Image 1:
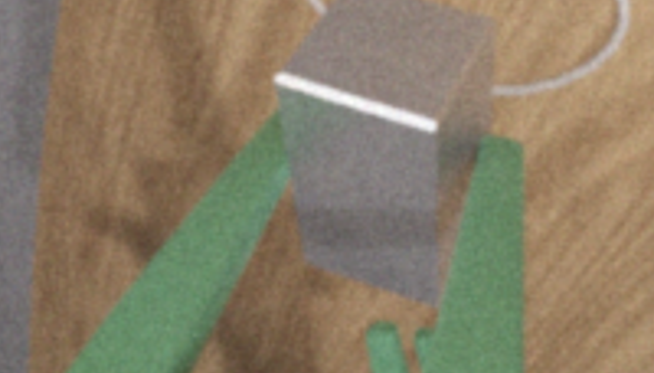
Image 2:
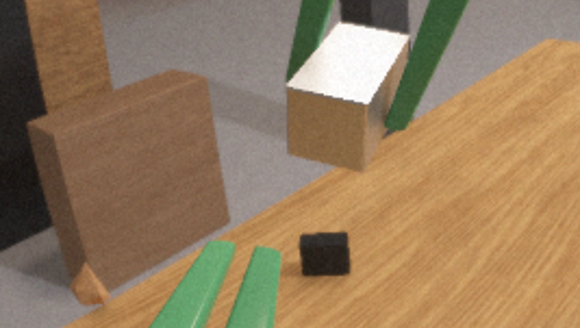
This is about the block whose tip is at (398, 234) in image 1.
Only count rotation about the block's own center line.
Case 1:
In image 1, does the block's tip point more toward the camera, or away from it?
away
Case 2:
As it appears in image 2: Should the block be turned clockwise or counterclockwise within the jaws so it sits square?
clockwise
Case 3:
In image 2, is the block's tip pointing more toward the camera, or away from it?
toward
